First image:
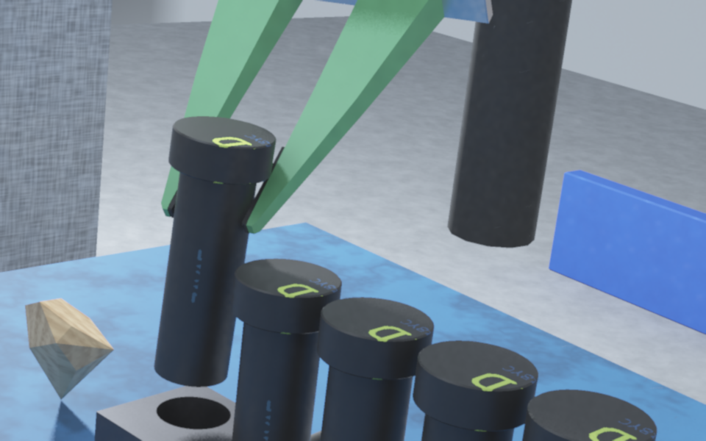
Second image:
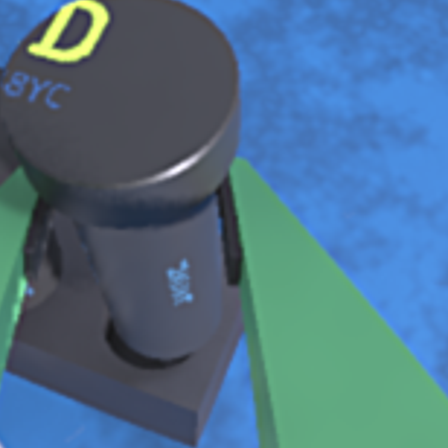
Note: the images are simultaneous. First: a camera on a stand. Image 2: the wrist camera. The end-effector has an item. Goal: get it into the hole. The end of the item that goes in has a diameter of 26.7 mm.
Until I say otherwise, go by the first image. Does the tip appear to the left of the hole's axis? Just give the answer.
yes
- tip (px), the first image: [190, 370]
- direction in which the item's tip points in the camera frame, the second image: [0.10, 0.49, 0.87]
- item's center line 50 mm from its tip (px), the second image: [145, 208]
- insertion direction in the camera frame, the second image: [0.04, 0.49, 0.87]
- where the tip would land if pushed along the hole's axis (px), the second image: [167, 326]
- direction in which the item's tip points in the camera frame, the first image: [-0.16, 0.93, 0.32]
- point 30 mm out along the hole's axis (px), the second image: [149, 273]
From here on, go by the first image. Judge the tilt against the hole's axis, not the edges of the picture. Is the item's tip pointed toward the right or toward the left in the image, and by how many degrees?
Toward the left, 2.8°
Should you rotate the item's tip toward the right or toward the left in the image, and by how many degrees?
Toward the right, 2.8°
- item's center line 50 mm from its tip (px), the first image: [209, 241]
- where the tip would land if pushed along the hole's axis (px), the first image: [187, 408]
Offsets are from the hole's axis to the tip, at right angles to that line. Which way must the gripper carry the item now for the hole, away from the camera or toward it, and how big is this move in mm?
Toward the camera, 3.3 mm.
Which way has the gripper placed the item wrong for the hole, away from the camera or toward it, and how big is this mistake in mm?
Away from the camera, 3.3 mm.
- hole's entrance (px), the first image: [193, 412]
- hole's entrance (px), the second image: [154, 319]
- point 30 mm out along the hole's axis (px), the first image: [200, 336]
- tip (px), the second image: [166, 305]
